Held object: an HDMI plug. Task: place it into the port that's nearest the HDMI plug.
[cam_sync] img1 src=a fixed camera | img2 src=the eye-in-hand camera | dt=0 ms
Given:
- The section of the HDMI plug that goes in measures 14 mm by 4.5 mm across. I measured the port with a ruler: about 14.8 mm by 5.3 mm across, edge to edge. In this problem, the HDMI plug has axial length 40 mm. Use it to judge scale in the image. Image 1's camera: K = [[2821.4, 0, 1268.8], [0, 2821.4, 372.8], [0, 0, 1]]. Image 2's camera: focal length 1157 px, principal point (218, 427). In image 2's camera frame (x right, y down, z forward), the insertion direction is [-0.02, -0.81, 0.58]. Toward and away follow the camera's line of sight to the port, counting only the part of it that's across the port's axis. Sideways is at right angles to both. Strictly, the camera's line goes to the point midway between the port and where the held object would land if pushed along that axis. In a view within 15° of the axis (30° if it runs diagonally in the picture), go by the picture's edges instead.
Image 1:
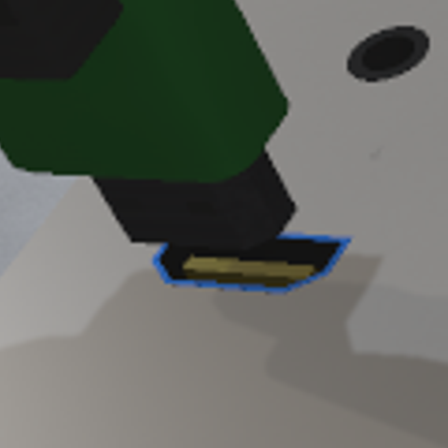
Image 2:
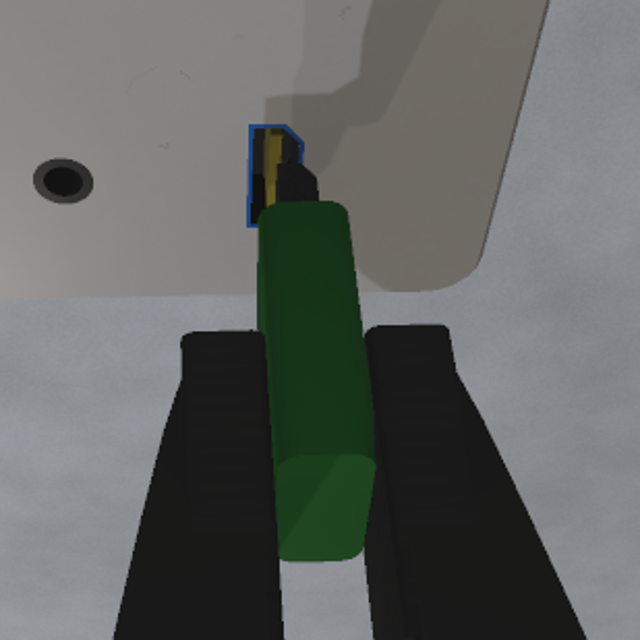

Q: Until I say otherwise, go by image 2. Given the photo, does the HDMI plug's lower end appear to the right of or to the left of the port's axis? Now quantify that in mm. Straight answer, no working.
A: 2.0 mm right
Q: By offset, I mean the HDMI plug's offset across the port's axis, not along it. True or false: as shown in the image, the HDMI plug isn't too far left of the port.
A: True
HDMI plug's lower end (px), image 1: (203, 227)
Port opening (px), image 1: (244, 259)
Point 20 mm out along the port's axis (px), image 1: (130, 59)
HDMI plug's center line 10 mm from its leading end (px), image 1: (146, 127)
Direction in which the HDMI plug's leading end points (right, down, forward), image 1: [0.15, 0.69, 0.71]
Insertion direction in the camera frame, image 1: [0.15, 0.69, 0.71]
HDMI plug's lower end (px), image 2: (294, 209)
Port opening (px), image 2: (274, 178)
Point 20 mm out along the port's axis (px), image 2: (284, 307)
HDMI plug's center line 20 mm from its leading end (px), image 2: (307, 345)
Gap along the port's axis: 5.3 mm
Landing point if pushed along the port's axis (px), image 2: (291, 177)
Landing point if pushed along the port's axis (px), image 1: (232, 278)
